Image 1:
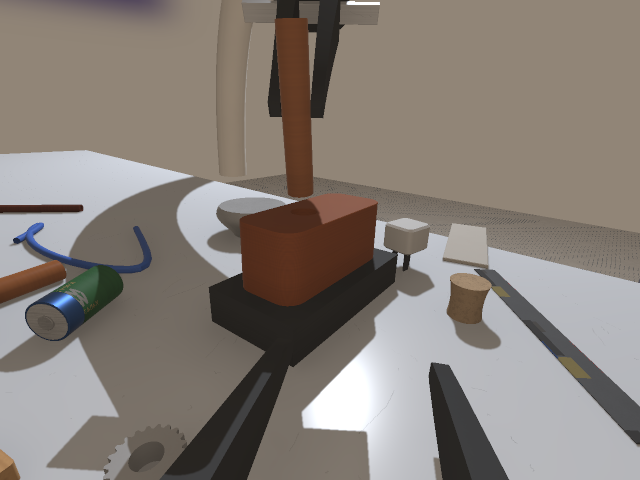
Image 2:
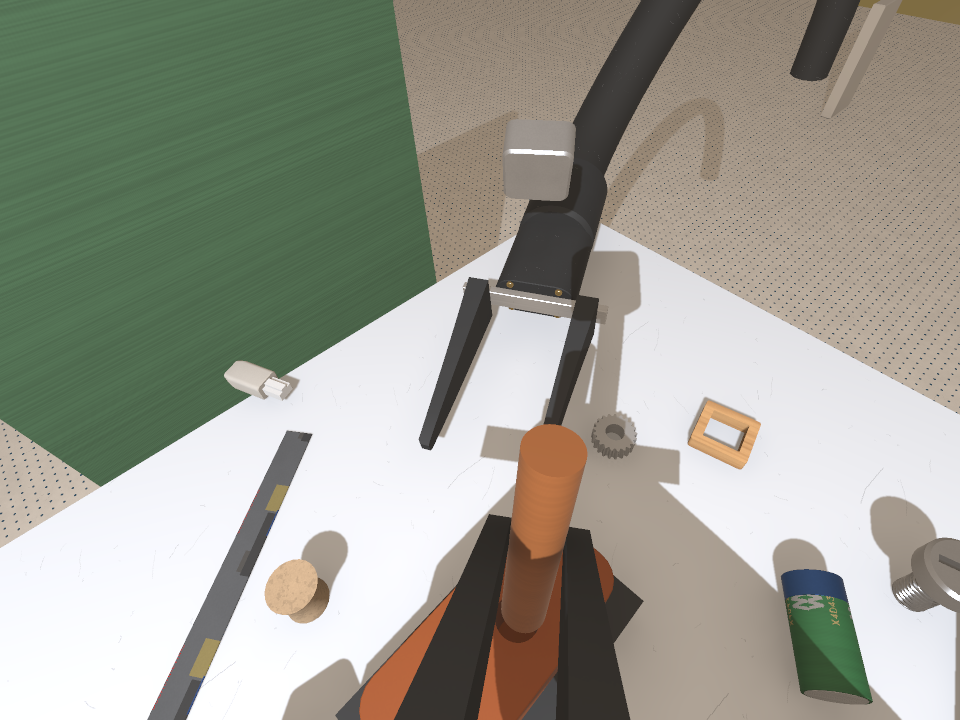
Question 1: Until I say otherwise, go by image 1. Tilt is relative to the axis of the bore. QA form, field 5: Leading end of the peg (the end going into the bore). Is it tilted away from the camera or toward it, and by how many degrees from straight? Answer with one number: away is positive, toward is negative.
10.2°
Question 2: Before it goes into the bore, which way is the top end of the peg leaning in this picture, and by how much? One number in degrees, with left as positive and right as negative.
3.2°
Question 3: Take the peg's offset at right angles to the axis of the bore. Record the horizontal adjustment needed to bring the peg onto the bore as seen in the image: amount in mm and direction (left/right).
2.2 mm right
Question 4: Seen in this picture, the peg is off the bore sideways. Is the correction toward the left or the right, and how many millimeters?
Toward the right, 2.2 mm
